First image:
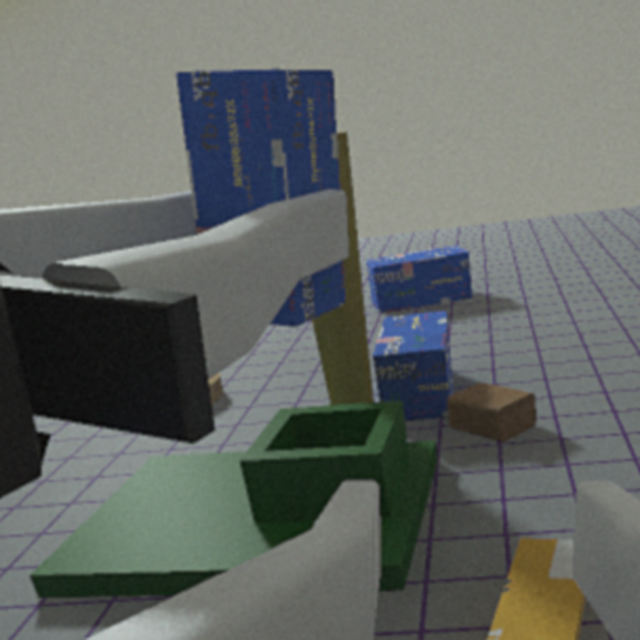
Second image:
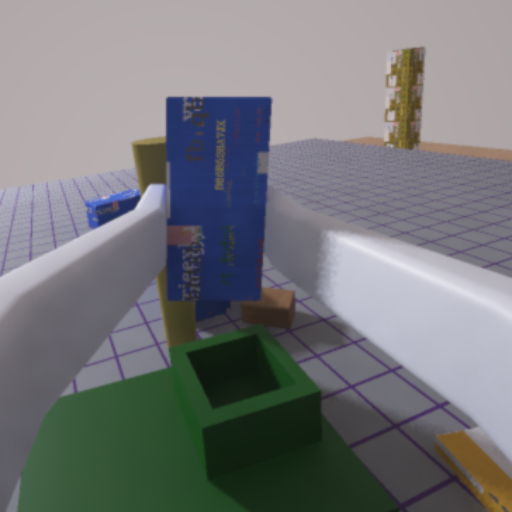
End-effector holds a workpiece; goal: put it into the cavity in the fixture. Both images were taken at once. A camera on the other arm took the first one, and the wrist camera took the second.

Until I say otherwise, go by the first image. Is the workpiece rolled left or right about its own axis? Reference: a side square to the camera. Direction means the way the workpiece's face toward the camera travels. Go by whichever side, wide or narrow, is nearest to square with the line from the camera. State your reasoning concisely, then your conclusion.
Across its tip, its midline runs from [238, 306] to [320, 315]
Square to the camera, that would run from [229, 313] to [326, 308]
So it's rolled about 33° left
Answer: Left
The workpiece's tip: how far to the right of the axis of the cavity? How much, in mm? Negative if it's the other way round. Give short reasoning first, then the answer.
Tip at [278, 310], cavity at [325, 428]
Gap along the axis ≈ 36.4 mm
Pushed straight in, it lands at [301, 430]
Its miss has a component of 23.7 px left
Scale that way ≈ 3.33 px/mm
Offset = 23.7 / 3.33 = 7.1 mm
Answer: -7.1
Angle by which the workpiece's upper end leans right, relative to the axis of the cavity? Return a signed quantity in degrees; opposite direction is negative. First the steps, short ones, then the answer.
Tip at [278, 310]
50 mm back along its center line: [260, 113]
If it were straight, that would be at [240, 115]
The difference has a component of 20.2 px right
At about 3.97 px/mm, that's 20.2 / 3.97 = 5.1 mm
Its upper end leans asin(5.1 / 50) = 6° that way, so its tip points left
Answer: 6
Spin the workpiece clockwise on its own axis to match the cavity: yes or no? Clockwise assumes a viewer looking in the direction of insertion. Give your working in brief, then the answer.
Across its tip, its midline runs from [238, 306] to [320, 315]
Matched to the cavity, that would run from [232, 309] to [325, 312]
So it's rolled about 15° clockwise
Answer: No
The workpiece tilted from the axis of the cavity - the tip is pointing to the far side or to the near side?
Far side
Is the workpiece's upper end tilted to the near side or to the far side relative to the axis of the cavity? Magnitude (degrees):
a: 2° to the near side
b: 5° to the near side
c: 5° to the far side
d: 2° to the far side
a
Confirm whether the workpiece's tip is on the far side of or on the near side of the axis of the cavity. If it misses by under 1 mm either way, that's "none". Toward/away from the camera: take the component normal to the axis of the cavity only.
Far side
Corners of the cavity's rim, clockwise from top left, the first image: [291, 413], [382, 407], [364, 446], [263, 451]
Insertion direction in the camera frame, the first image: [0.12, 0.89, 0.45]
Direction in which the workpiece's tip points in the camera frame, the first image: [0.01, 0.88, 0.47]
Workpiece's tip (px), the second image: [209, 280]
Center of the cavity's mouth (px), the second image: [237, 367]
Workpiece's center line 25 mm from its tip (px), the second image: [211, 208]
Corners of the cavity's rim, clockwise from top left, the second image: [185, 352], [256, 333], [296, 383], [212, 409]
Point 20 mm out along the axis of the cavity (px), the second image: [233, 318]
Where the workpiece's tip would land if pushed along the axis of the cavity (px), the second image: [218, 372]
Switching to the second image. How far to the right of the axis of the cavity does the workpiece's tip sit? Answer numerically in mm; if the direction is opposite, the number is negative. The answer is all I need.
-7.0
